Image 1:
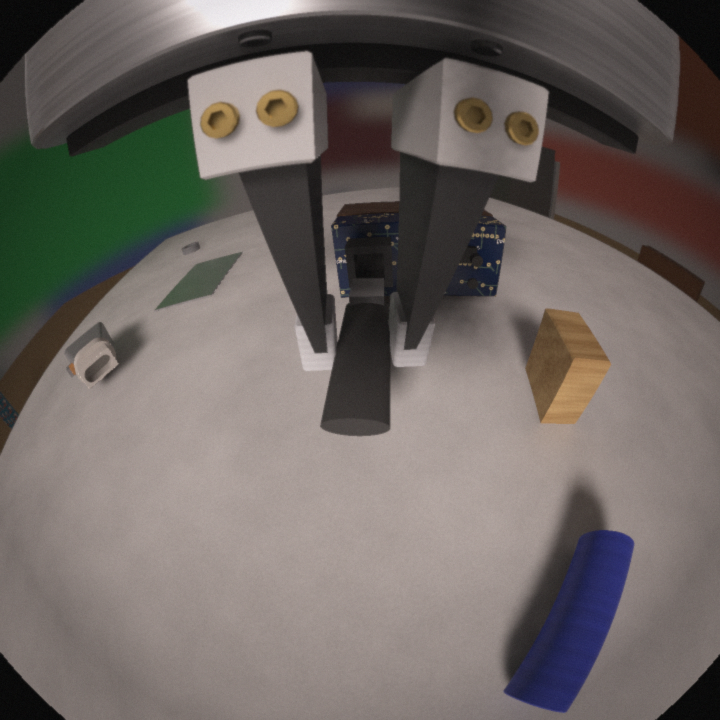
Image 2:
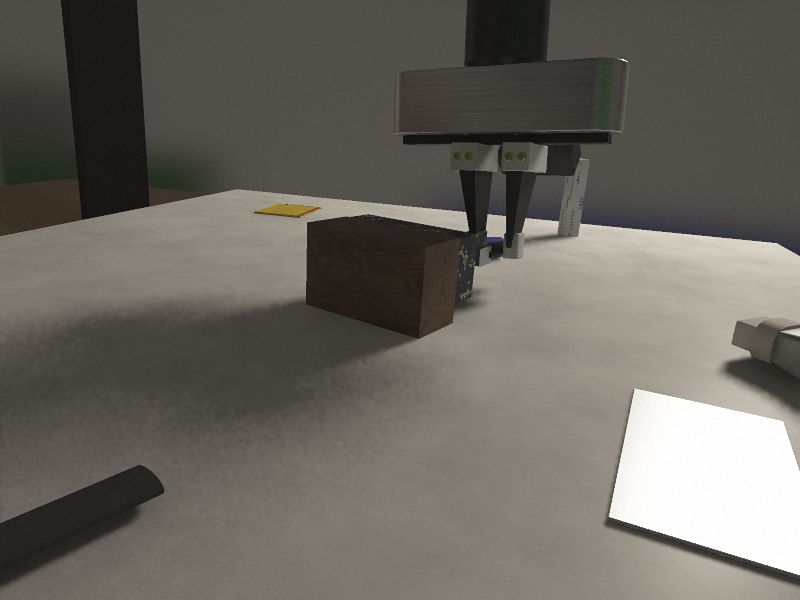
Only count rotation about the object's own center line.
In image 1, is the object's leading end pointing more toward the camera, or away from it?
Away
